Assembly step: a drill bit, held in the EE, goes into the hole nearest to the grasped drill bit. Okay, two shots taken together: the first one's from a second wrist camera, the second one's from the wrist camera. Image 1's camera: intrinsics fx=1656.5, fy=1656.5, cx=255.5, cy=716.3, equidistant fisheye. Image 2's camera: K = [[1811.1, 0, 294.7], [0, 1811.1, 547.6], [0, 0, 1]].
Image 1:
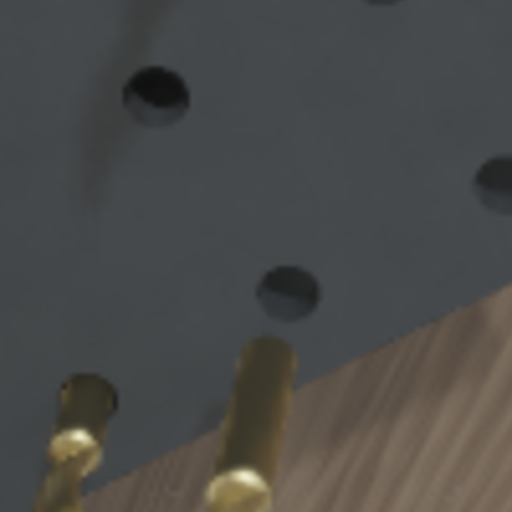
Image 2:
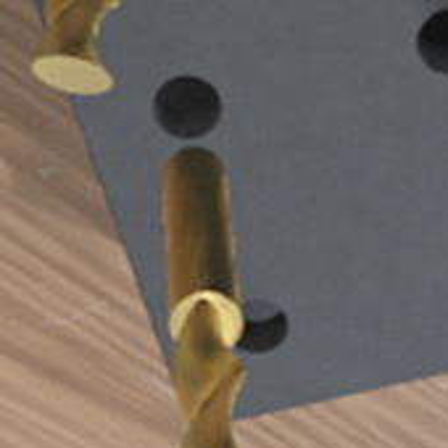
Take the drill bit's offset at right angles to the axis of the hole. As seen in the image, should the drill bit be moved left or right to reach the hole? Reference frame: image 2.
Left

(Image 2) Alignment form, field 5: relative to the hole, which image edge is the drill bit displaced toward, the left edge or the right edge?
Right edge

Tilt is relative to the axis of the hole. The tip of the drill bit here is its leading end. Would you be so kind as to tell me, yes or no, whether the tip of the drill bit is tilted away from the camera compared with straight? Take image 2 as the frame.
Yes

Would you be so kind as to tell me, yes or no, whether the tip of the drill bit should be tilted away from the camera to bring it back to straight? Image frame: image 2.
No

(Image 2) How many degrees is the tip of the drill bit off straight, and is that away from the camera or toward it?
2.8°, away from the camera

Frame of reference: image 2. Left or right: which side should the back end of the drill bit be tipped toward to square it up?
Left

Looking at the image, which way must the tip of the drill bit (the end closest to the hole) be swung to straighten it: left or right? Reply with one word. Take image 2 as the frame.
right

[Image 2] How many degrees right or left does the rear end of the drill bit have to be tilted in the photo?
2.4° left.

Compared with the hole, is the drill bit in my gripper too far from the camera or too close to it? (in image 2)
It's too close to the camera.

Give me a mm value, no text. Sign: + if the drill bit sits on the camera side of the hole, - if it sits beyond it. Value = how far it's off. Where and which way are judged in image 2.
1.7
